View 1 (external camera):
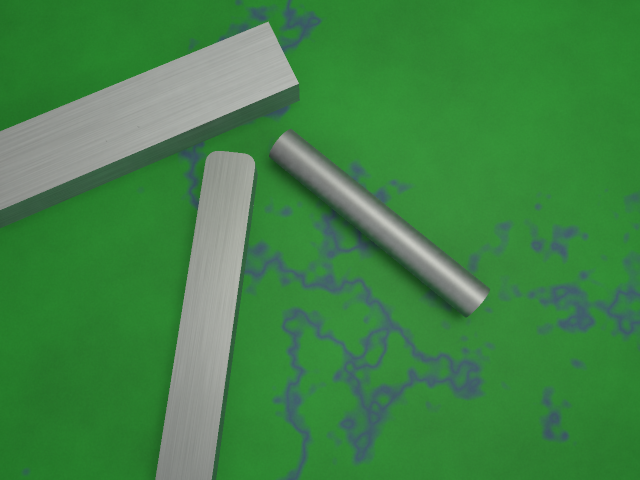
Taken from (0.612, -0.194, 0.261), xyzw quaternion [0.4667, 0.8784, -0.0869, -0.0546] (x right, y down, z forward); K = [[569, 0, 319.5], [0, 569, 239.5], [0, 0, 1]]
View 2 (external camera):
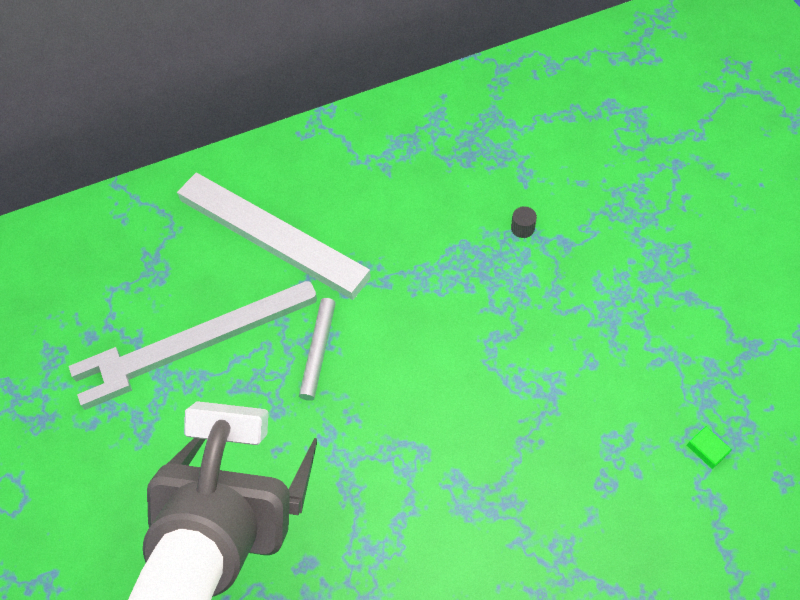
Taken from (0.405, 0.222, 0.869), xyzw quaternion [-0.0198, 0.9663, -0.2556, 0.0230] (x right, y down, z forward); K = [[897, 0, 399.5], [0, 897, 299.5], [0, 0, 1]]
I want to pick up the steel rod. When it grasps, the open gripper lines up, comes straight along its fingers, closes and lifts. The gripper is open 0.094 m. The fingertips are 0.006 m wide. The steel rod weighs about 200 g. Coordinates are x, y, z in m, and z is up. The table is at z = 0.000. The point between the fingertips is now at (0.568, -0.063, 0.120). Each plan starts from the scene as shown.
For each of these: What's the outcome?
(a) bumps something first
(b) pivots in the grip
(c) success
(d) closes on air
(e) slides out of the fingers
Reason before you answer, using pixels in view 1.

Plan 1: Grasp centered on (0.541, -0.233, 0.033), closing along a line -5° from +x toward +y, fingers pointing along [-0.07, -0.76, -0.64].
Open fingertips: (257, 247) and (397, 83)
Their height above the table: 0.033 m
Way in: clear.
Between the pads: nothing. They close 0.018 m to the side of it.
Answer: d

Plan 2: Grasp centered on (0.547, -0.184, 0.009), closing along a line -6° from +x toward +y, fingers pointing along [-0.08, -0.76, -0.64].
Open fingertips: (344, 330) and (472, 173)
Their height above the table: 0.009 m
Way in: clear.
The fingers overlap it by 0.016 m from their tips.
Width at the pads: 0.016 m
Once gripped, the pads press on it head-on.
Weight: about 200 g
Center of mass: (376, 221)
The pads can hold that.
Answer: c
